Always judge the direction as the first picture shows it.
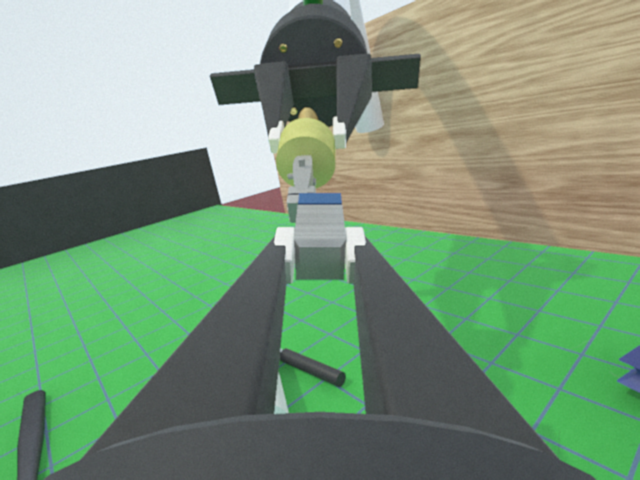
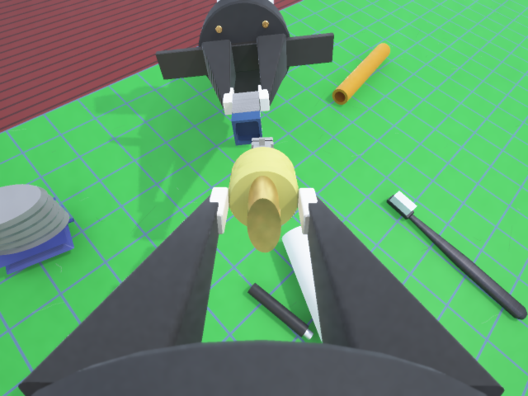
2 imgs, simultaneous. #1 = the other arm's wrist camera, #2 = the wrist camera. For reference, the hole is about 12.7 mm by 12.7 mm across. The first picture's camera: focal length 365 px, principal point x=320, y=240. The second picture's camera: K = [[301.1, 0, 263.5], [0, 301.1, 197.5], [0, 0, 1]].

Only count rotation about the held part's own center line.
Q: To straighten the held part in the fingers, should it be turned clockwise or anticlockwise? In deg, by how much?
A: Anticlockwise, 3°
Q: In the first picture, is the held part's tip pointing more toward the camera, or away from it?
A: Toward
